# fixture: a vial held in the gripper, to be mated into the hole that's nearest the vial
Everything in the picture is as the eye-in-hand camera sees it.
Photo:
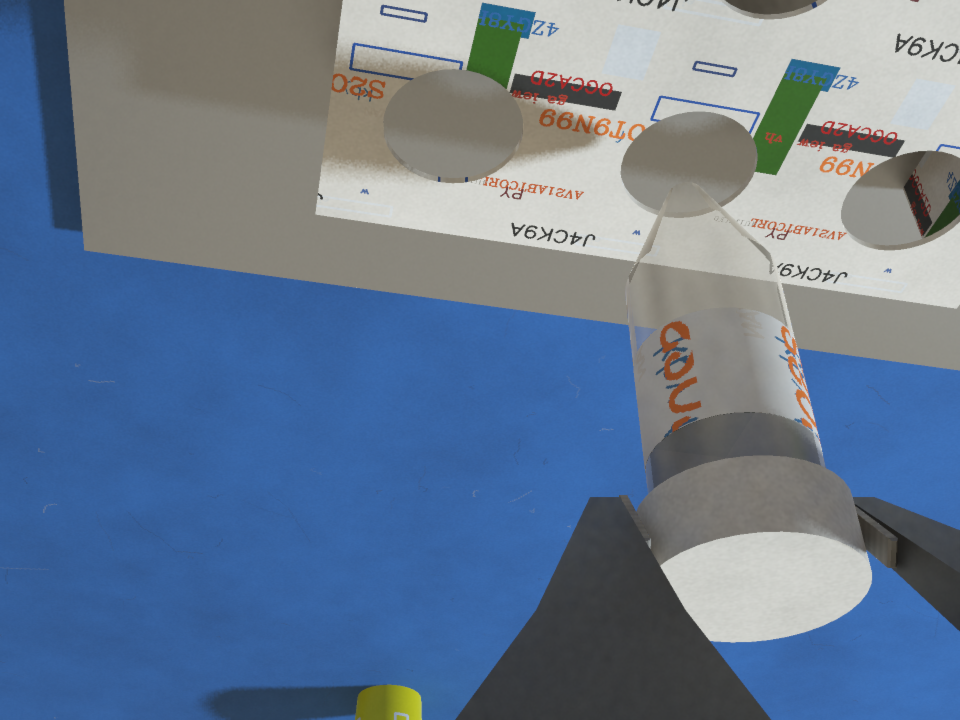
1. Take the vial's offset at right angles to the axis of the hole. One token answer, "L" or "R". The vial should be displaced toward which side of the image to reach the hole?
R
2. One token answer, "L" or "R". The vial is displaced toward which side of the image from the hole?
L
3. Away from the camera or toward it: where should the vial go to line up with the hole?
Away from it
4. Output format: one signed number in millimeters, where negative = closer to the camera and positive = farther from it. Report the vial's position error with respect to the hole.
-6.5
